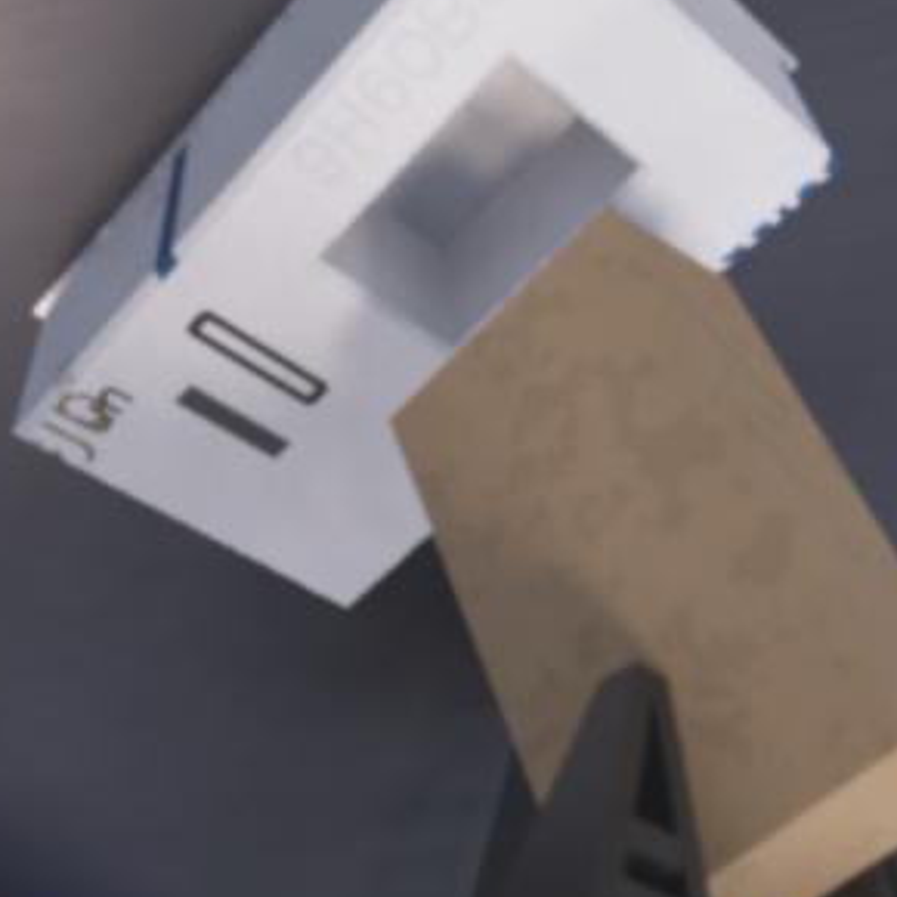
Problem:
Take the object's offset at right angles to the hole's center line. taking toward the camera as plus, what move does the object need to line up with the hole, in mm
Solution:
+4 mm

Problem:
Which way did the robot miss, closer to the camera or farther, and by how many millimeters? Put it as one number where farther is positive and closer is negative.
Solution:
+4 mm

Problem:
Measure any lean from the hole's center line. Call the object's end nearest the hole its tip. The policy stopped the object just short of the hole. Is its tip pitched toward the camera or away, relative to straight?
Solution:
Its tip is pitched toward the camera.

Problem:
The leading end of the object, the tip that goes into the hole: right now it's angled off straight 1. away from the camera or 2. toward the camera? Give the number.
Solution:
2

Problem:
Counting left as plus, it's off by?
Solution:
-6 mm

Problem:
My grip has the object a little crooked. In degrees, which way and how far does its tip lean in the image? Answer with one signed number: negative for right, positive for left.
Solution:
12°

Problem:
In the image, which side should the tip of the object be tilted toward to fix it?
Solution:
Right
